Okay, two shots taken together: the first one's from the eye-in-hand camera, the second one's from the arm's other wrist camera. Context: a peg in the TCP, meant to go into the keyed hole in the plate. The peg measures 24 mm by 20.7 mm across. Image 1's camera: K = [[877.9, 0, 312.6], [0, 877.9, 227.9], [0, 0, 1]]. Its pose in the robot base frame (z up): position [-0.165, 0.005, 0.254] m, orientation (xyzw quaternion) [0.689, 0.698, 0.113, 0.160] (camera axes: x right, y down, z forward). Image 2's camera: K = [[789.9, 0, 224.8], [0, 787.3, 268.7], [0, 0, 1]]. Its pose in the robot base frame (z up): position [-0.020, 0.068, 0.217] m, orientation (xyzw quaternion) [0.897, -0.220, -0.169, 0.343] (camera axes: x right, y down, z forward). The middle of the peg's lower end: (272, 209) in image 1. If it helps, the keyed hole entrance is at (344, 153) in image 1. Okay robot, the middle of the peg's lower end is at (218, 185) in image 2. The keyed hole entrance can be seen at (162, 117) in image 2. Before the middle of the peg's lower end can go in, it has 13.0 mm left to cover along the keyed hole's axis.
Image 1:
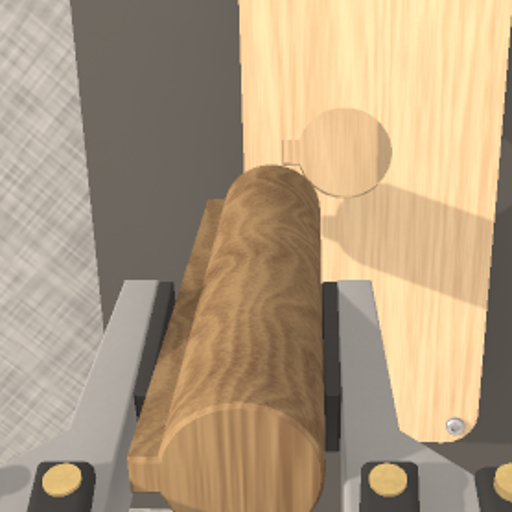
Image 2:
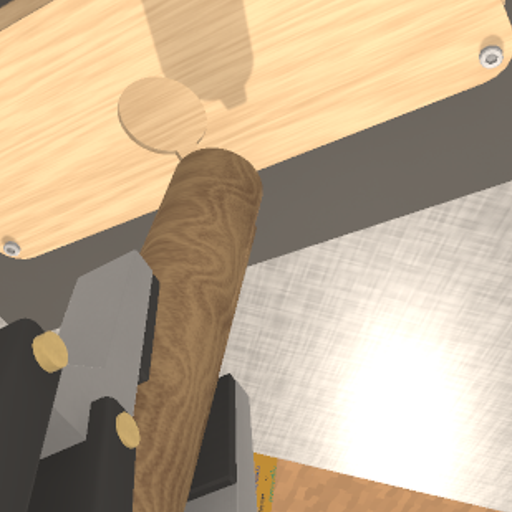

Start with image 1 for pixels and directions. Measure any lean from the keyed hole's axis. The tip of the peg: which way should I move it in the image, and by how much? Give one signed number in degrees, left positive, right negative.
-4°
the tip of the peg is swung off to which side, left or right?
left
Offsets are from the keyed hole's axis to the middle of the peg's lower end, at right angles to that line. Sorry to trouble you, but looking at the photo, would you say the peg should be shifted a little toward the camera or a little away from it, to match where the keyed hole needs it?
toward
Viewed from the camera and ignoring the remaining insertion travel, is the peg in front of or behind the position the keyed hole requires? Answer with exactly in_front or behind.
behind
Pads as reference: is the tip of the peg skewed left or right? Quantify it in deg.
0 degrees
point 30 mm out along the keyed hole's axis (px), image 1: (339, 200)
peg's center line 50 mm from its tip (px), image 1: (259, 320)
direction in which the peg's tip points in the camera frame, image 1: [0.00, -0.38, 0.92]
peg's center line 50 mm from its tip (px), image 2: (165, 342)
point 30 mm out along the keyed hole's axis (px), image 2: (131, 197)
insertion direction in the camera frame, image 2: [0.15, -0.69, 0.71]
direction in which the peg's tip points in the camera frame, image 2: [0.18, -0.64, 0.74]
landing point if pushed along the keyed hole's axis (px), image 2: (226, 152)
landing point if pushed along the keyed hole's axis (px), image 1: (278, 189)
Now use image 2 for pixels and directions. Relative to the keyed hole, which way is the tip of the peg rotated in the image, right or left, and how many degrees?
Right, 3 degrees
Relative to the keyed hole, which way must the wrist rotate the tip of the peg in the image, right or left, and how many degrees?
Left, 3 degrees
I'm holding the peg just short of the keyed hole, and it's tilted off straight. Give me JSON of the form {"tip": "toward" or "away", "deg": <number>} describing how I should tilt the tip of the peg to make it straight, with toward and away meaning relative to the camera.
{"tip": "toward", "deg": 3}
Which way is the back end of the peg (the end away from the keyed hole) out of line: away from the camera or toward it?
Toward it
